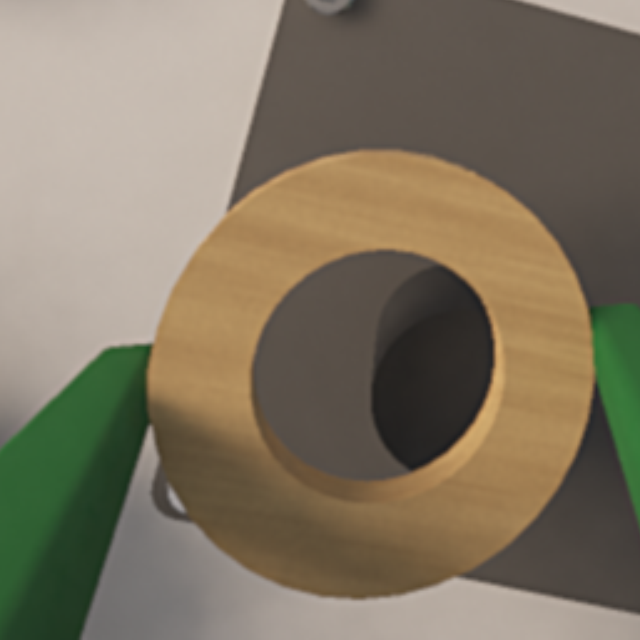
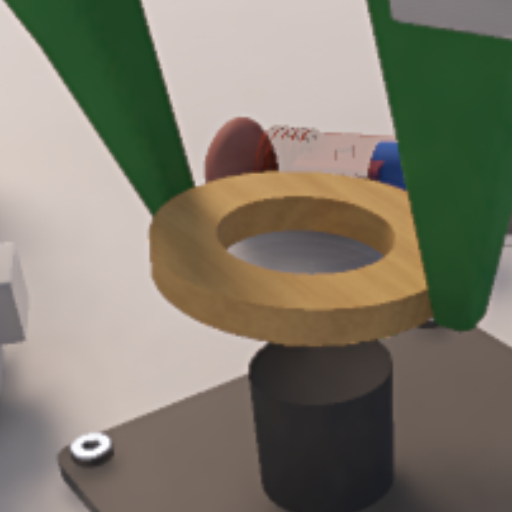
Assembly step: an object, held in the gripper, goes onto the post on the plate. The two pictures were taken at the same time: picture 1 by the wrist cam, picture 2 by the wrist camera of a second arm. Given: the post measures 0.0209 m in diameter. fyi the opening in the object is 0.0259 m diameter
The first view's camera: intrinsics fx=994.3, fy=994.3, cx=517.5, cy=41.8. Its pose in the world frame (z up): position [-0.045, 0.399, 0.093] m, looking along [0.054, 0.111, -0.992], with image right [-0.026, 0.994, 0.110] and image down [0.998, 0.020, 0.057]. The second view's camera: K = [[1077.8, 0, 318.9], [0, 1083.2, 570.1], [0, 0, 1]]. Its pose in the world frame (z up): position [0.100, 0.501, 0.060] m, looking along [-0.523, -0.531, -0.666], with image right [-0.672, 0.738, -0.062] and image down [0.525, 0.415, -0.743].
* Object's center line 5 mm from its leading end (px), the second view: (306, 236)
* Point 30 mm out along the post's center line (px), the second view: (305, 156)
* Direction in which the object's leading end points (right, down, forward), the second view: [-0.04, 0.75, 0.66]
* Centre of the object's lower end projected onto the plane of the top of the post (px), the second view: (309, 322)
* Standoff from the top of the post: 8.9 mm
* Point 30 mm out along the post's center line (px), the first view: (477, 537)
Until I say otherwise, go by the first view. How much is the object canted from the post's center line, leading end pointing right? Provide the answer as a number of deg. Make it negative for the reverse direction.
-5
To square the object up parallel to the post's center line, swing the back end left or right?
Left
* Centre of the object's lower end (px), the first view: (377, 360)
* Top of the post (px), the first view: (459, 397)
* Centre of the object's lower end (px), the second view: (305, 268)
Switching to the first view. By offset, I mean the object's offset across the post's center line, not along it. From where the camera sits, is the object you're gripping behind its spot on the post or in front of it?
In front
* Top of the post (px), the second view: (320, 364)
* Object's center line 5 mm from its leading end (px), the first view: (379, 374)
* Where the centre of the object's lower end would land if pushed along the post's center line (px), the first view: (379, 331)
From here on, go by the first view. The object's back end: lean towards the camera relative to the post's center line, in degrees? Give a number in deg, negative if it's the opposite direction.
4
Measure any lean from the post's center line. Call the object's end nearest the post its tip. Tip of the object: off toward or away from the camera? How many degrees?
Away, 4°
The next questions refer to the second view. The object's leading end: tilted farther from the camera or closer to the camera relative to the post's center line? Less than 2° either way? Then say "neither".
neither
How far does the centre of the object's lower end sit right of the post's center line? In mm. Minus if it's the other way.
-1.2
